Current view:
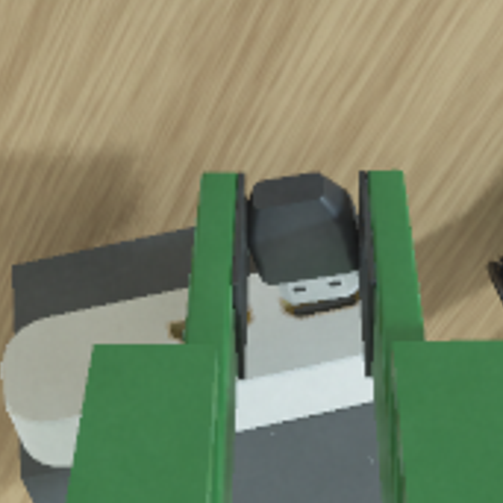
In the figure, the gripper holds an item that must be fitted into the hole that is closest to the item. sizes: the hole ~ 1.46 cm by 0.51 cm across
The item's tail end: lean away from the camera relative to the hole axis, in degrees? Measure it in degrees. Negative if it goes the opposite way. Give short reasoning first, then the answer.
Tip at x=321, y=290
20 mm back along its center line: x=297, y=217
If it were straight, that would be at x=310, y=205
The difference has a component of 9.3 px towards the camera
At about 4.15 px/mm, that's 9.3 / 4.15 = 2.2 mm
Its tail end leans asin(2.2 / 20) = 6° that way, so its tip points away from the camera
Answer: -6
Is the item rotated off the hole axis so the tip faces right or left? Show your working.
Tip at x=321, y=290
20 mm back along its center line: x=297, y=217
If it were straight, that would be at x=310, y=205
The difference has a component of 14.6 px left
At about 6.19 px/mm, that's 14.6 / 6.19 = 2.4 mm
Its tail end leans asin(2.4 / 20) = 7° that way, so its tip points right
Answer: right
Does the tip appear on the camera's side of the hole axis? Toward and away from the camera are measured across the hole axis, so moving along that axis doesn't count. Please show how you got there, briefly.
Tip at x=321, y=290, hole at x=324, y=301
Gap along the axis ≈ 7.8 mm
Pushed straight in, it lands at x=325, y=320
Its miss has a component of 18.8 px towards the camera
Scale that way ≈ 4.06 px/mm
Offset = 18.8 / 4.06 = 4.6 mm
Answer: yes
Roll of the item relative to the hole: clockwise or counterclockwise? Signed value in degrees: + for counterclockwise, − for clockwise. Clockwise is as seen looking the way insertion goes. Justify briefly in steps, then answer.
Across its tip, its midline runs from x=282, y=296 to x=360, y=284
Matched to the hole, that would run from x=283, y=302 to x=359, y=278
So it's rolled about 11° clockwise
Answer: -11
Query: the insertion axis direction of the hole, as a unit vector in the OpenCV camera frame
[0.09, 0.73, 0.68]
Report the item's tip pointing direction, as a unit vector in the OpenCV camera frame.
[0.20, 0.63, 0.75]
